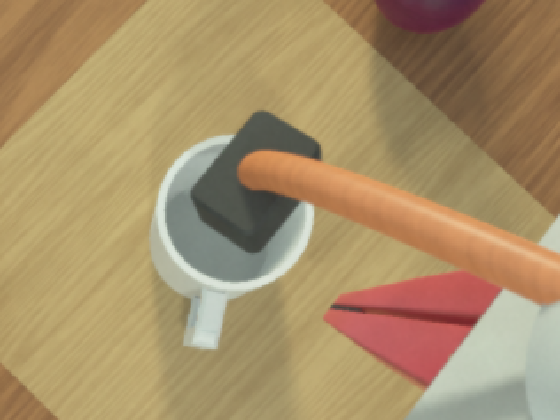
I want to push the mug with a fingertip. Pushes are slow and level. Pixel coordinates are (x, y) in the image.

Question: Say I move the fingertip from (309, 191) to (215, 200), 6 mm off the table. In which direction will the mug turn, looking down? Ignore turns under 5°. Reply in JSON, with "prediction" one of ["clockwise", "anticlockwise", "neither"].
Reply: {"prediction": "anticlockwise"}
